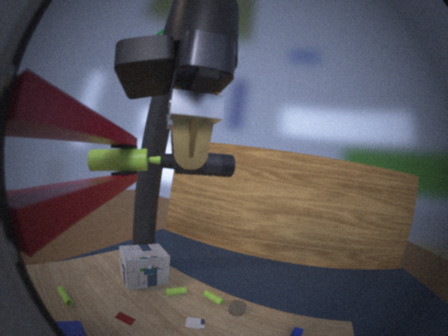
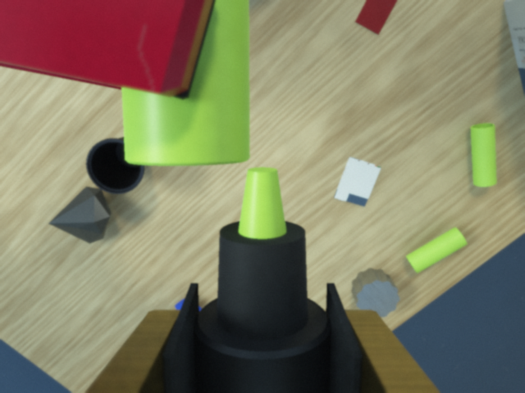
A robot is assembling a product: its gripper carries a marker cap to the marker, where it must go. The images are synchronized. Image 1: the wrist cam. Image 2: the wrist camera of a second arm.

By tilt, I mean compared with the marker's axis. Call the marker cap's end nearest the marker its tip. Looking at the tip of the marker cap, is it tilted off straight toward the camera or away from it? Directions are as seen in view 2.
Toward

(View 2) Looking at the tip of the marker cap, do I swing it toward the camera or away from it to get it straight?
Away

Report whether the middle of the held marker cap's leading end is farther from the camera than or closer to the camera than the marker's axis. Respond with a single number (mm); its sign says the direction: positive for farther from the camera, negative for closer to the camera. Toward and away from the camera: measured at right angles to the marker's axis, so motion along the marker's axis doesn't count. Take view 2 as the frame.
0.8

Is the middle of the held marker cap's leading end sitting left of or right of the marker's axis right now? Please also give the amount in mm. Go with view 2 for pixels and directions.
9.0 mm left

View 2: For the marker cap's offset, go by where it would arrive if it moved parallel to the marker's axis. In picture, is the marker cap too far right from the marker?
No
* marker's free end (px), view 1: (149, 159)
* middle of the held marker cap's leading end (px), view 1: (147, 159)
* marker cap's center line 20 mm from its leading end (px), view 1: (119, 159)
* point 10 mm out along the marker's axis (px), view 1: (136, 158)
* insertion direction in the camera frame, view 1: [0.94, 0.07, 0.34]
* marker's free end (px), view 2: (262, 169)
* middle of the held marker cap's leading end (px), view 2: (188, 160)
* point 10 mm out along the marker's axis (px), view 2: (262, 86)
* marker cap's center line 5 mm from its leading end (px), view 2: (187, 119)
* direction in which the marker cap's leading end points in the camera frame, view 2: [0.00, 0.99, 0.16]
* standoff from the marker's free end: 1.1 mm
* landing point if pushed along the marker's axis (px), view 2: (189, 169)
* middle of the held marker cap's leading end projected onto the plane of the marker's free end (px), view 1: (148, 159)

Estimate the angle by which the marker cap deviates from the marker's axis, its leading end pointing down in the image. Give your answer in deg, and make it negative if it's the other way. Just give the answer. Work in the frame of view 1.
-4.5

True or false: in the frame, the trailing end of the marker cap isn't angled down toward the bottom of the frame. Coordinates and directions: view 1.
False

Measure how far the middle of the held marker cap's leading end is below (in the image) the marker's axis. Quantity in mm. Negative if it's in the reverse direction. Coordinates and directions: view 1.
0.1

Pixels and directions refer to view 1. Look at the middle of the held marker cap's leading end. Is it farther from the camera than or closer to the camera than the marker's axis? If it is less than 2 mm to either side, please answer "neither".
closer

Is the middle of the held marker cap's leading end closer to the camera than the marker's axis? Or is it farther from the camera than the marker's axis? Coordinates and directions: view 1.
closer
